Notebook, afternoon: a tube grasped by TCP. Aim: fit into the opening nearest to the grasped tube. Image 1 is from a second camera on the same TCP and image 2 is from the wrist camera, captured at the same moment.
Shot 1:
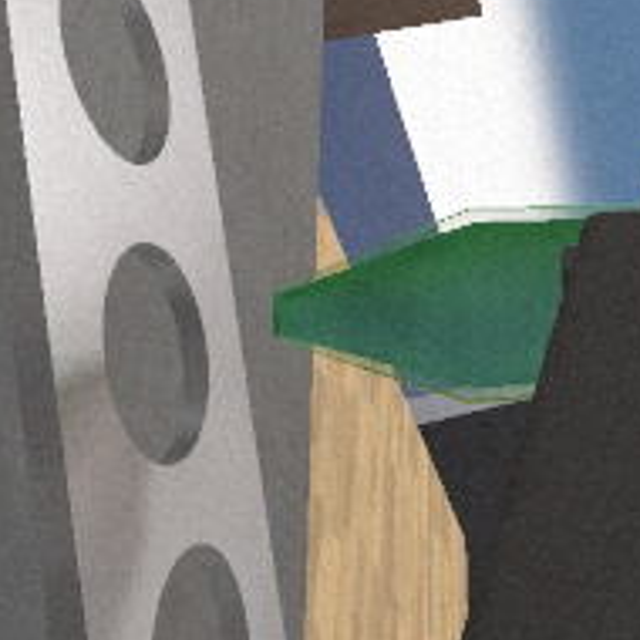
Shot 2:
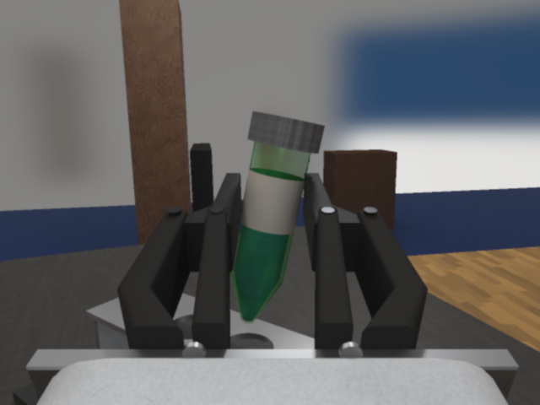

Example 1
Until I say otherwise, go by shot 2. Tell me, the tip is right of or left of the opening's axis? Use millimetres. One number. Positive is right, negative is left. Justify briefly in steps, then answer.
Tip at (247, 319), opening at (245, 347)
Gap along the axis ≈ 12.4 mm
Pushed straight in, it lands at (247, 343)
Its miss has a component of 2.2 px right
Scale that way ≈ 2.06 px/mm
Offset = 2.2 / 2.06 = 1.1 mm
Final answer: 1.1
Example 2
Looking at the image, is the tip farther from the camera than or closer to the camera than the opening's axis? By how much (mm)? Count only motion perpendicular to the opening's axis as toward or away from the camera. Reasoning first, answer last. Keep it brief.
Shot 2: tip at (247, 319), opening at (245, 347)
Shot 1: tip at (277, 314), opening at (161, 351)
Let g be the gap along the axis, d the offset away from shot 2's camera, and s the offset to the right in shot 2
s ≈ 1.1 mm
In shot 2 it looks 12.5 mm out along the axis: 0.85 g + 0.52 d = 12.5
In shot 1 it looks -1.5 mm across the axis (down is positive): -0.63 d + 0.78 s = -1.5
Solving: g = 12.4 mm, d = 3.7 mm
Final answer: farther, 3.7 mm
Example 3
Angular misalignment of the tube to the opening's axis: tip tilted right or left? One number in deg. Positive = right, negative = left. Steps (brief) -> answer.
Tip at (247, 319)
50 mm back along its center line: (267, 221)
If it were straight, that would be at (244, 219)
The difference has a component of 22.7 px right
At about 2.16 px/mm, that's 22.7 / 2.16 = 10.5 mm
Its rear end leans asin(10.5 / 50) = 12° that way, so its tip points left
Final answer: -12
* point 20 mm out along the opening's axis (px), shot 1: (334, 314)
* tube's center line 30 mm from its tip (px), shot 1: (519, 301)
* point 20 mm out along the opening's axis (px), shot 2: (244, 308)
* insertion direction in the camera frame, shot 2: [0.01, 0.98, 0.19]
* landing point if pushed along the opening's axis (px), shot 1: (172, 336)
